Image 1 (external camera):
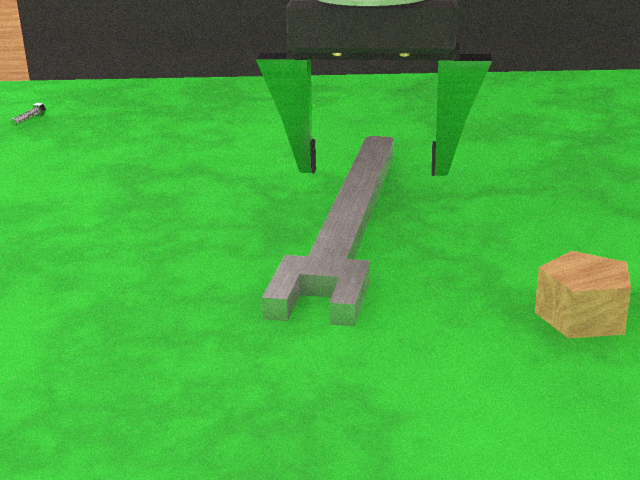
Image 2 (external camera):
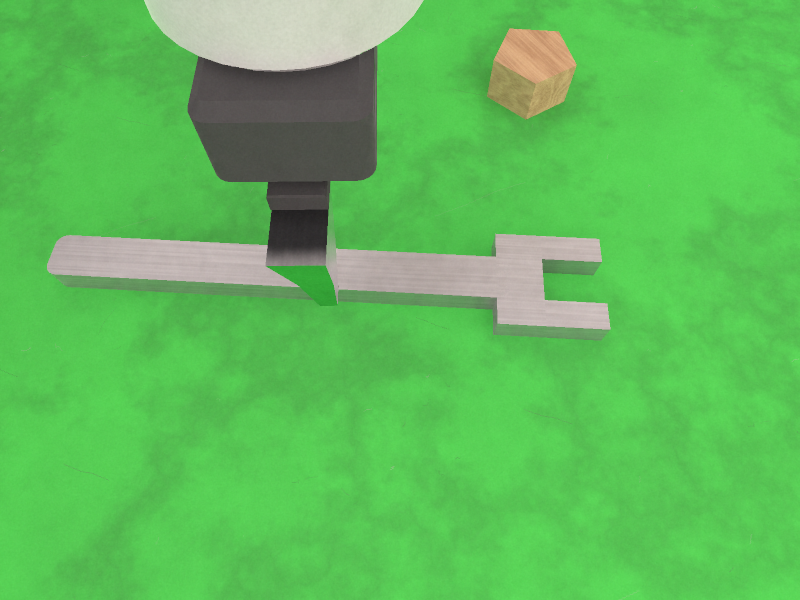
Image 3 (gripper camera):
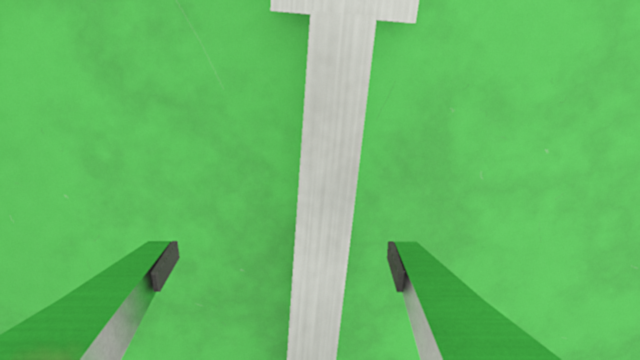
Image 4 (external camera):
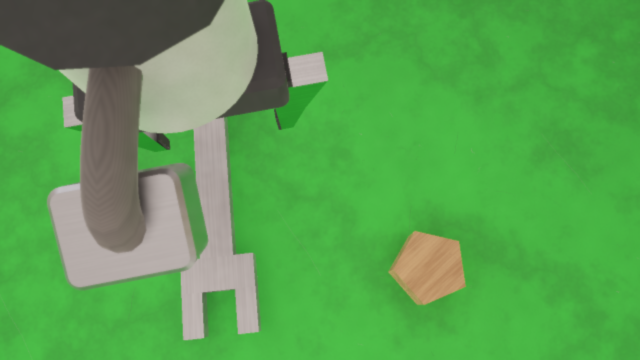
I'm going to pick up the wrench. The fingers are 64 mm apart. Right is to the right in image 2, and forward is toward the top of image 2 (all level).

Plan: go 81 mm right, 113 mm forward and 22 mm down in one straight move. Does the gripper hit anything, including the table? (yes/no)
no
